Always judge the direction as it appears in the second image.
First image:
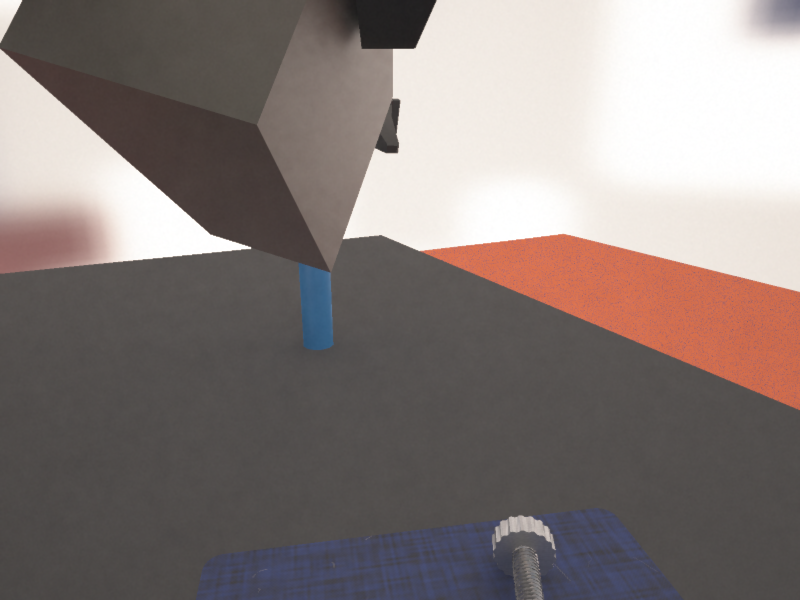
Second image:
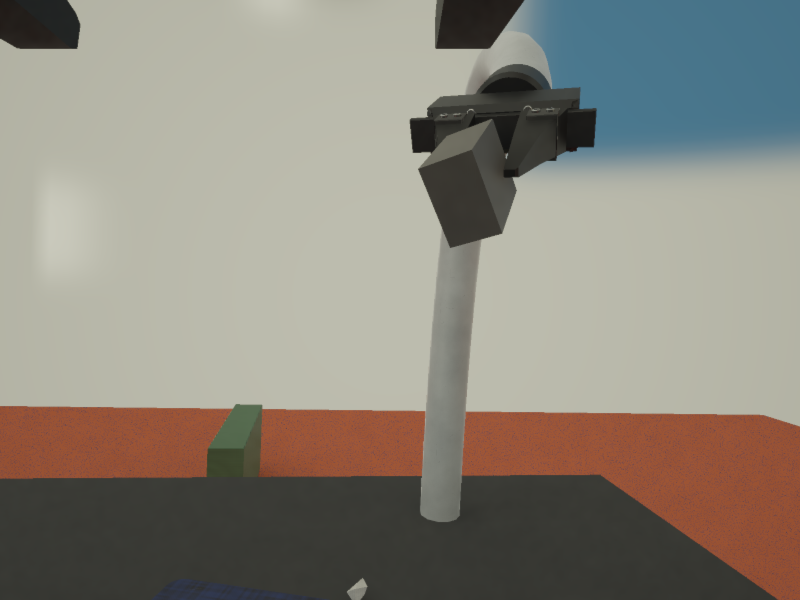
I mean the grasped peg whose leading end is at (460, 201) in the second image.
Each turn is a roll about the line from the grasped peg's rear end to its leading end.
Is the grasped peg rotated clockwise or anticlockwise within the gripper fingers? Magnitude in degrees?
18° anticlockwise
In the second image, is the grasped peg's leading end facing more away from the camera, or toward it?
toward
